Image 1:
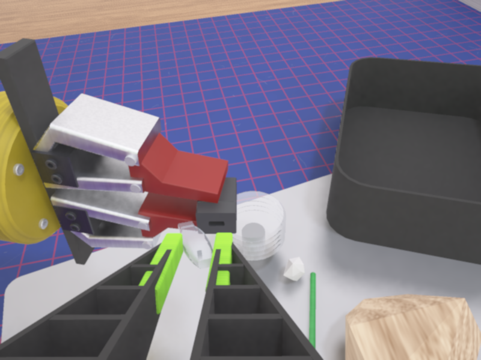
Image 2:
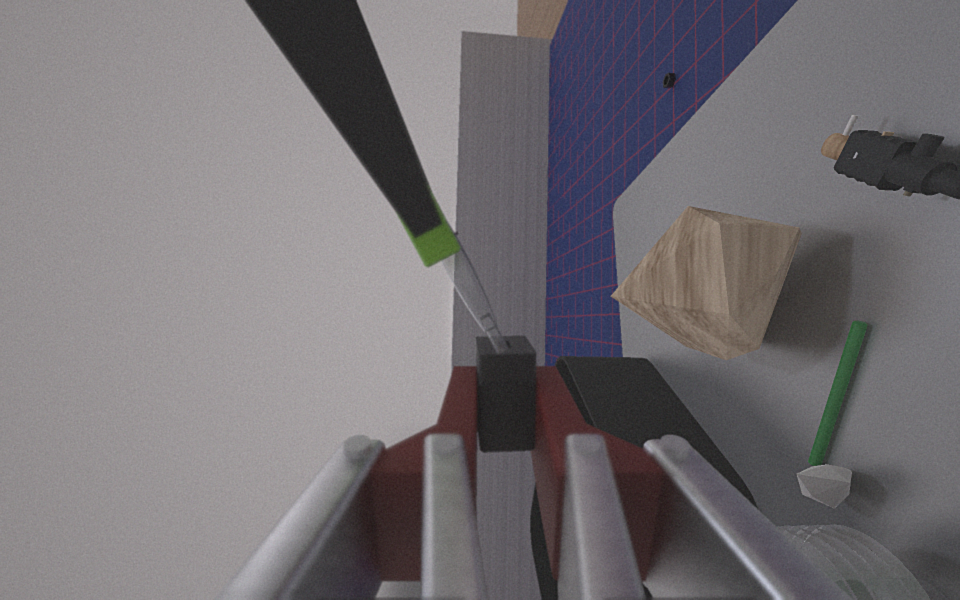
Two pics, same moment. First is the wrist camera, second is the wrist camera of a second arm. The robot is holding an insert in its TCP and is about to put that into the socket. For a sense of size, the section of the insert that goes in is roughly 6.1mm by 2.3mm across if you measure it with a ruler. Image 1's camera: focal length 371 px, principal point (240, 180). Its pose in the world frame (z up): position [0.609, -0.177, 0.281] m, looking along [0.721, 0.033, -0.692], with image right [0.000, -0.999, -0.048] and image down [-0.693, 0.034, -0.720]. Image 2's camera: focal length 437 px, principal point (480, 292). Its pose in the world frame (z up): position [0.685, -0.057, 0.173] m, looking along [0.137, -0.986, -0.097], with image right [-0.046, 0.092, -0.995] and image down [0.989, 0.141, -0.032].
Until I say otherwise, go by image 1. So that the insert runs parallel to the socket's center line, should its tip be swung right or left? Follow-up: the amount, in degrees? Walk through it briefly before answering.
Tip at (185, 224)
30 mm back along its center line: (200, 252)
If it were straight, that would be at (175, 285)
The difference has a component of 21.1 px right
At about 2.8 px/mm, that's 21.1 / 2.8 = 7.5 mm
Its back end leans asin(7.5 / 30) = 14° that way, so its tip points left
=> Right, 14°
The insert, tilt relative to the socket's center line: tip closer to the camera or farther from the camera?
Farther
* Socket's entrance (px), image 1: (216, 223)
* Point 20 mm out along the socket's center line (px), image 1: (213, 261)
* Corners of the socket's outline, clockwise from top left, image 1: (208, 221), (224, 221), (224, 225), (208, 226)
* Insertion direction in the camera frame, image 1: [0.00, -0.65, 0.76]
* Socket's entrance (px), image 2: (503, 344)
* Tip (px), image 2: (503, 351)
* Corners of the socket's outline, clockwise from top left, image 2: (496, 341), (508, 340), (511, 347), (499, 348)
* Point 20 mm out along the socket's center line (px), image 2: (503, 263)
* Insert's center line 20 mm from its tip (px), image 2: (460, 271)
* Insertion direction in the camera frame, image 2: [0.01, 0.99, 0.14]
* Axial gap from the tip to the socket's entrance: 2.1 mm
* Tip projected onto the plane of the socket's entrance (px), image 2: (503, 360)
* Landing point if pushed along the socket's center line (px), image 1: (185, 221)
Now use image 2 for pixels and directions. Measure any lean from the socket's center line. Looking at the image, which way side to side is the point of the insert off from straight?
Right
